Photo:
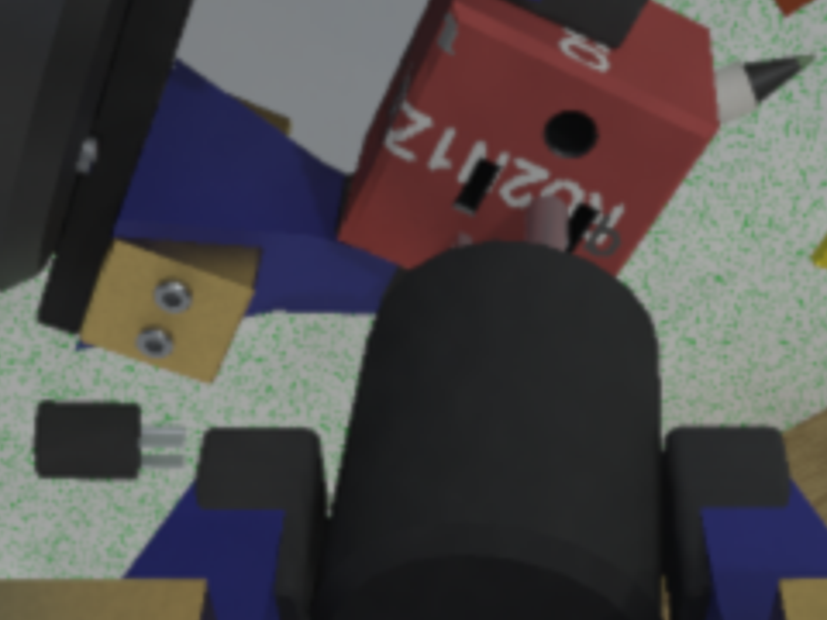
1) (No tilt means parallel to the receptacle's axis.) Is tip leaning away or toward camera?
toward
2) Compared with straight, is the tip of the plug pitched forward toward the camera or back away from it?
The tip is pitched forward toward the camera.
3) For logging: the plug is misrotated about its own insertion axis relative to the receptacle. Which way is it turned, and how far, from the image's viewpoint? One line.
clockwise 3 degrees
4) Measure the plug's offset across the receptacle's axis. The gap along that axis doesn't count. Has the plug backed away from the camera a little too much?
Yes
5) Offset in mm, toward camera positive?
-9.4 mm
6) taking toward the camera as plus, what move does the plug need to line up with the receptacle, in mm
+9.4 mm
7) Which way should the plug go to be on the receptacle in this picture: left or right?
right
